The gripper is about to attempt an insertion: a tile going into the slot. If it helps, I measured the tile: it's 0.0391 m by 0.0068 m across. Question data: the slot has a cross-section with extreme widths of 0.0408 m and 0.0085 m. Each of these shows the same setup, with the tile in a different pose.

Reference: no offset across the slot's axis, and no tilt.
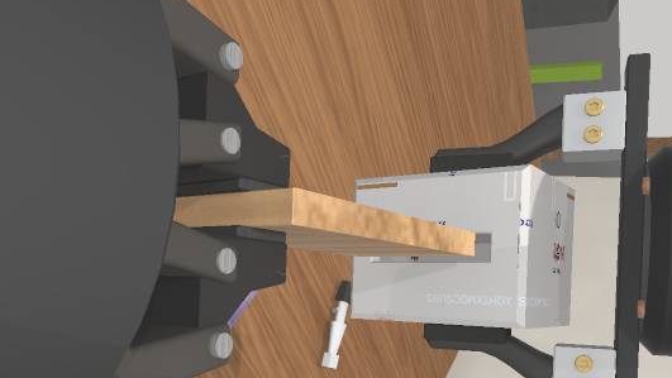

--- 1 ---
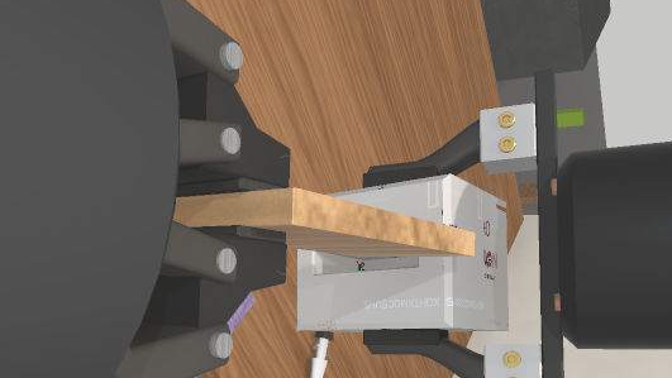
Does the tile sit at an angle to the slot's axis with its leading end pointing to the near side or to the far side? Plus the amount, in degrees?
far side, 1 deg
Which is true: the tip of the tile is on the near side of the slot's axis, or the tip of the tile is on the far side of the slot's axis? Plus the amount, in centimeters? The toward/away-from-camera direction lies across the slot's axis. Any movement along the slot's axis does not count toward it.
near side, 2.14 cm
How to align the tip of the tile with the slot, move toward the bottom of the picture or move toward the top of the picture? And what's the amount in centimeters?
down, 0.76 cm
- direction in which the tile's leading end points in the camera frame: [0.59, 0.02, 0.81]
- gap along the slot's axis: 0.68 cm

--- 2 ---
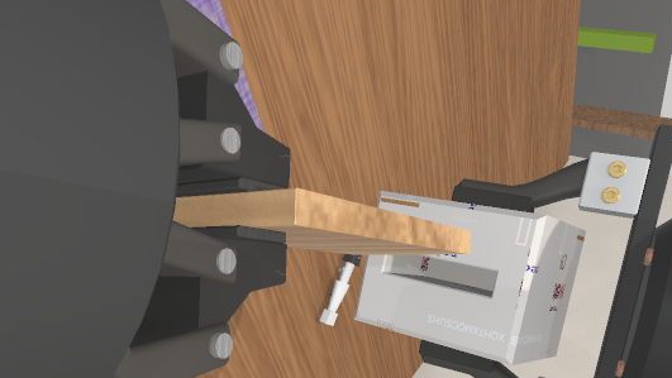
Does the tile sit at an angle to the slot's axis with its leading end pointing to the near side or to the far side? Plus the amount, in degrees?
far side, 1 deg
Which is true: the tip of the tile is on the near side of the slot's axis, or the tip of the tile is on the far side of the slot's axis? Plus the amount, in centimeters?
near side, 0.03 cm
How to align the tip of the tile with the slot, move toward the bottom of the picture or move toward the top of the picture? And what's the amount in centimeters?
down, 0.77 cm
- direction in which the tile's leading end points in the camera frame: [0.58, 0.01, 0.82]
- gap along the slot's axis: 2.30 cm

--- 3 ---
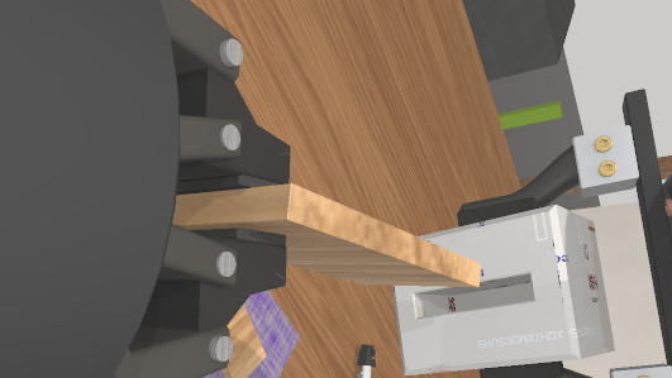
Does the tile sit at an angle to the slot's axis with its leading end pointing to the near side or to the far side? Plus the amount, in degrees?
near side, 2 deg
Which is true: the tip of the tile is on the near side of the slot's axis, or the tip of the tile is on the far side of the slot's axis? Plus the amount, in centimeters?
far side, 0.58 cm
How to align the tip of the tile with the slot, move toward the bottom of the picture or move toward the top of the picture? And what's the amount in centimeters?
down, 0.58 cm
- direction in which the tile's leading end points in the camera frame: [0.61, 0.13, 0.78]
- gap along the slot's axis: 2.68 cm

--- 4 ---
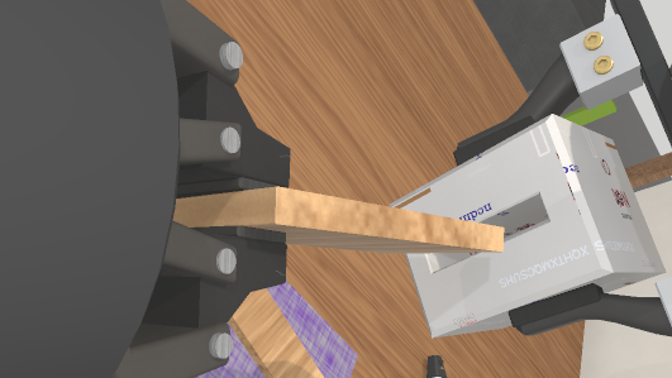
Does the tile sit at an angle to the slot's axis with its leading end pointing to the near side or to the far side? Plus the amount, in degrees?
near side, 1 deg
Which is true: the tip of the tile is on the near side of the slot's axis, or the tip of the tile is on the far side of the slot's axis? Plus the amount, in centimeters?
far side, 0.57 cm
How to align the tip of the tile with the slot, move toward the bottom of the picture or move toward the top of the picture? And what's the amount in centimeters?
up, 0.27 cm
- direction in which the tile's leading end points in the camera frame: [0.69, 0.01, 0.72]
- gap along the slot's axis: 1.27 cm

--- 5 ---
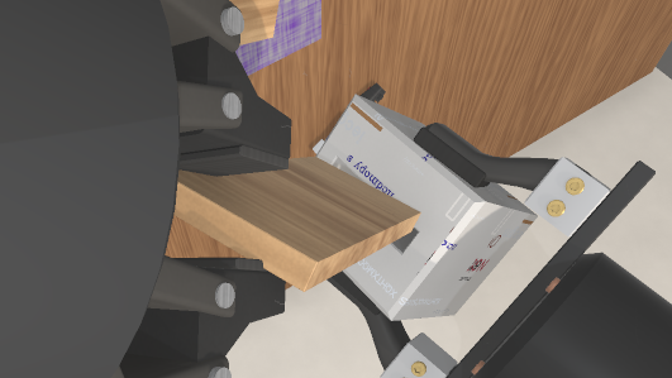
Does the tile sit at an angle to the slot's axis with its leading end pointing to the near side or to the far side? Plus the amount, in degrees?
far side, 16 deg
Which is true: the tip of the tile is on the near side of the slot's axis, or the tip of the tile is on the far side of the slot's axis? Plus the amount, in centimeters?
near side, 0.19 cm
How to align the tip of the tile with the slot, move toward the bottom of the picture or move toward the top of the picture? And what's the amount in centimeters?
down, 0.28 cm
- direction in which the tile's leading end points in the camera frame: [0.39, -0.23, 0.89]
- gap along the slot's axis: 0.73 cm

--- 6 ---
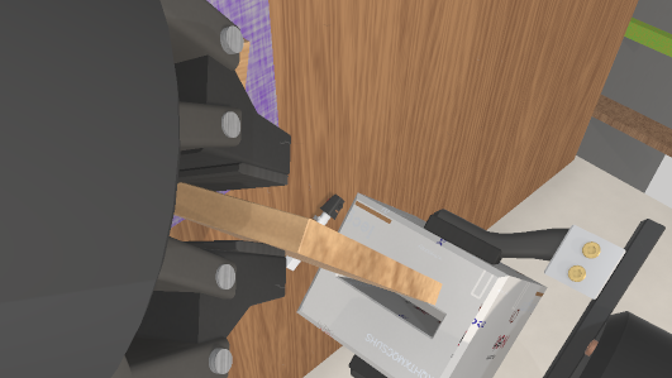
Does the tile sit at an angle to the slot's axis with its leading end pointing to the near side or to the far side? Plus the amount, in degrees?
far side, 4 deg
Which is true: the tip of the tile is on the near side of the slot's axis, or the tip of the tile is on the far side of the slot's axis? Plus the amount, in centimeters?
near side, 0.18 cm
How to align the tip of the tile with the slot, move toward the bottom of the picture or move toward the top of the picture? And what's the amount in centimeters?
down, 0.52 cm
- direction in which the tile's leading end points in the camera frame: [0.47, 0.12, 0.88]
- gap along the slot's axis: 1.01 cm

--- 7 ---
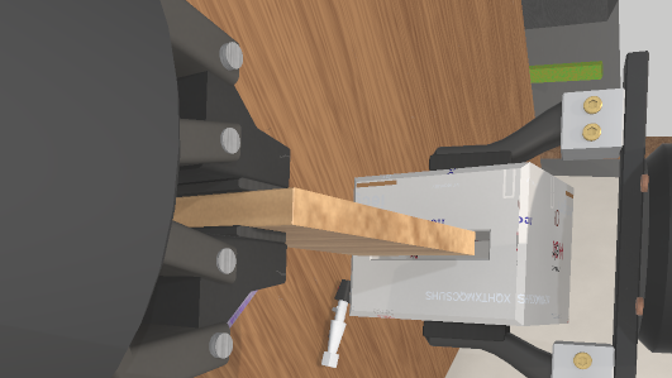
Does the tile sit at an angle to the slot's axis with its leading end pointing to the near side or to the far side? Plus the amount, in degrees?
0 deg
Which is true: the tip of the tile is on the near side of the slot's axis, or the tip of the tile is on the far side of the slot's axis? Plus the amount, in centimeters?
near side, 0.05 cm
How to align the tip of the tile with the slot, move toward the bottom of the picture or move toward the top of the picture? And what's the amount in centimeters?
up, 0.04 cm
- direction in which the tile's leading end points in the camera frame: [0.59, 0.01, 0.81]
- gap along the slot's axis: 0.96 cm
